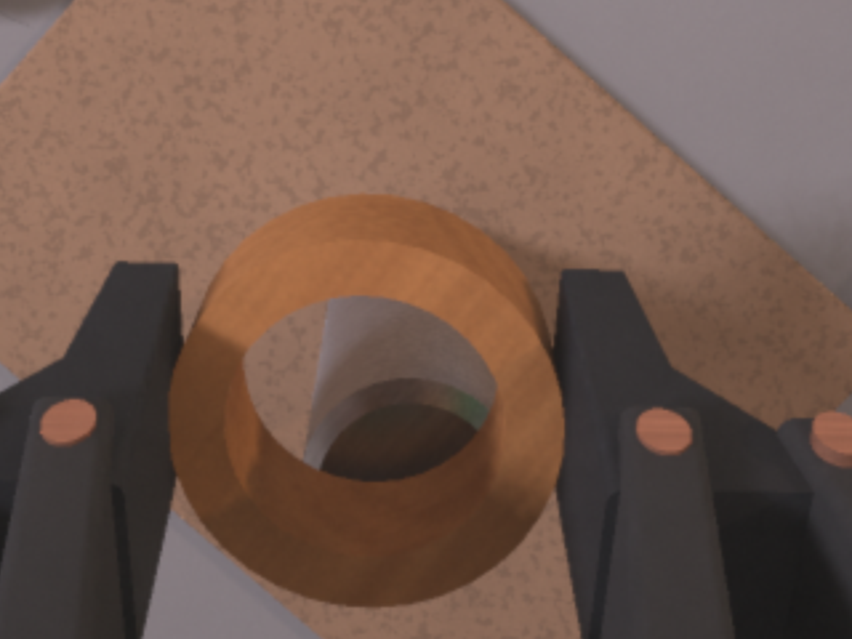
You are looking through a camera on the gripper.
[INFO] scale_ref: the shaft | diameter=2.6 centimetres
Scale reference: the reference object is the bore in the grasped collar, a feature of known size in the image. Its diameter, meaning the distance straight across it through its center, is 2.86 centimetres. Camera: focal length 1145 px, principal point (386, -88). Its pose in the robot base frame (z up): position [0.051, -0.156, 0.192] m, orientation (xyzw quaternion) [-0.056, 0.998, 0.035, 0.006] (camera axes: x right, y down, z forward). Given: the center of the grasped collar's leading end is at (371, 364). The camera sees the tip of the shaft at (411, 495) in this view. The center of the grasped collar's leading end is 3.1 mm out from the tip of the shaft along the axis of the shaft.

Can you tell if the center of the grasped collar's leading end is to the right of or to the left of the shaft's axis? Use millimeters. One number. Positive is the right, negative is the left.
-4.9

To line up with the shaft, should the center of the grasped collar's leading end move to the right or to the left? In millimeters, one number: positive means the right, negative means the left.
4.9

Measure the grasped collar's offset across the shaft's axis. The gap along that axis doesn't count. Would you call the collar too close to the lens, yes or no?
Yes

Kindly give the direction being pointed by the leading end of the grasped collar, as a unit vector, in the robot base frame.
[-0.02, -0.08, -1.00]

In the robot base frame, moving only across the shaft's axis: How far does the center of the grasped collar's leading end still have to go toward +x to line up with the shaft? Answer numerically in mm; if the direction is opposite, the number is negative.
-6.4

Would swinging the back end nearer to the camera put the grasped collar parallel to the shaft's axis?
yes

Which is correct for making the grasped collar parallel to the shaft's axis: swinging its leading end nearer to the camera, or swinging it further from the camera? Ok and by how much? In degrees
further, 4.4°

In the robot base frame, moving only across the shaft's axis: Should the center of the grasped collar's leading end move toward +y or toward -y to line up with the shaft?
+y
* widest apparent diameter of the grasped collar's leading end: 360 px
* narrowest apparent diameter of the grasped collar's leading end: 333 px
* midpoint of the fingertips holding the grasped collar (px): (368, 350)
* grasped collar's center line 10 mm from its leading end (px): (365, 416)
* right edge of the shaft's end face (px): (506, 498)
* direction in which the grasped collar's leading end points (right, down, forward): [0.04, -0.14, 0.99]
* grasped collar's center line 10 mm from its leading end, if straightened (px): (368, 409)
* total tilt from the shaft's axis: 4.6°
